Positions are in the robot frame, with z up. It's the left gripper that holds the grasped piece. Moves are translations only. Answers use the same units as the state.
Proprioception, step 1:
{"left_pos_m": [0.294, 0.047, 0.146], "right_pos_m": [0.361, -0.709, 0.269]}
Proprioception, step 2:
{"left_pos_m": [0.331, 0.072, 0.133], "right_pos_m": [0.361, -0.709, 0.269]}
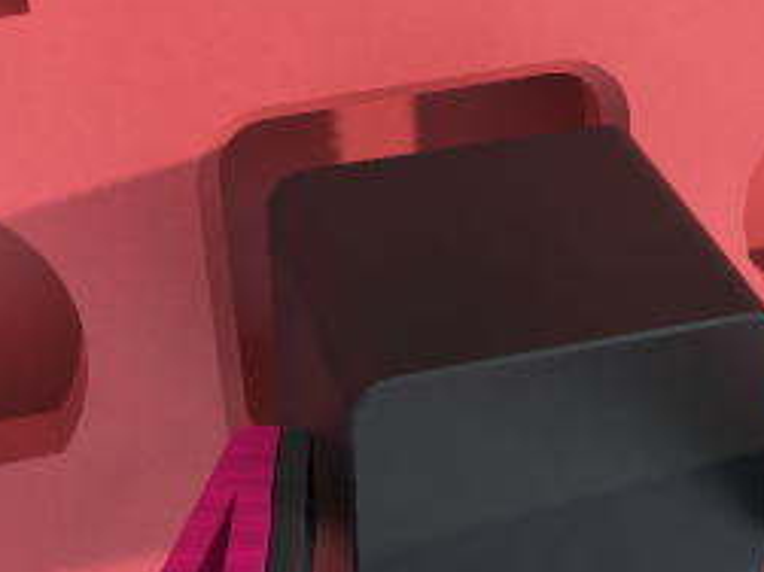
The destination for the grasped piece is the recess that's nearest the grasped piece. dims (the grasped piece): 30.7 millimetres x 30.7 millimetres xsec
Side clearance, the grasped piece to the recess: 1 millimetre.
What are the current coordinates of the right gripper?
[0.361, -0.709, 0.269]
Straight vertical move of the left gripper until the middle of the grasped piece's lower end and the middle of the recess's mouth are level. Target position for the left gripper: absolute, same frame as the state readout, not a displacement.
[0.331, 0.072, 0.128]
